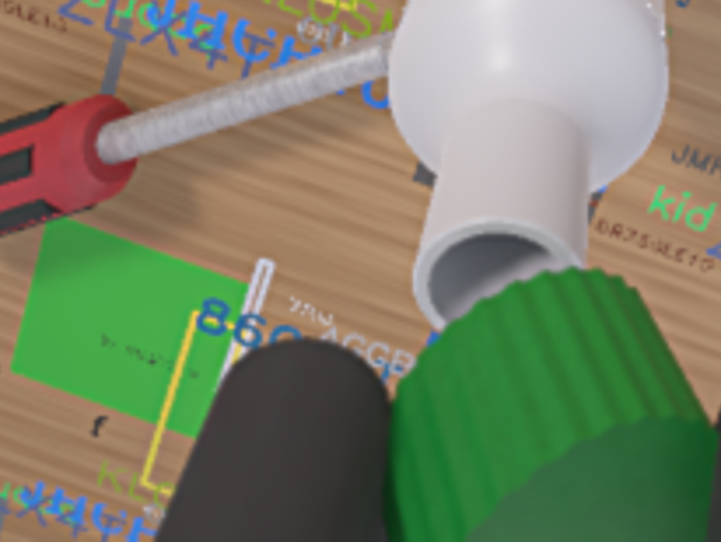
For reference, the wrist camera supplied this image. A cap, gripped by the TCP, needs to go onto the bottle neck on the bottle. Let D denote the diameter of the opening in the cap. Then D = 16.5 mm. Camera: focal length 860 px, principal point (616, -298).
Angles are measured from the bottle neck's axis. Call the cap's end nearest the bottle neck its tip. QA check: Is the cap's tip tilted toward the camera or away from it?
The tip is tilted 4° away from the camera.

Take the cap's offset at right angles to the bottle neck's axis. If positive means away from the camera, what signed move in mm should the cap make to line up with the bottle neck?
+2.2 mm

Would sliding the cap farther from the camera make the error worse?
No

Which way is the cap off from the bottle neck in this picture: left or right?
right

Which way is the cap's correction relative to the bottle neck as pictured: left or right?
Left

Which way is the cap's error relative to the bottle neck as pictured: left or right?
Right

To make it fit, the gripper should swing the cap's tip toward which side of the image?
Right

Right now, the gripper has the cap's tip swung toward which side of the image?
Left
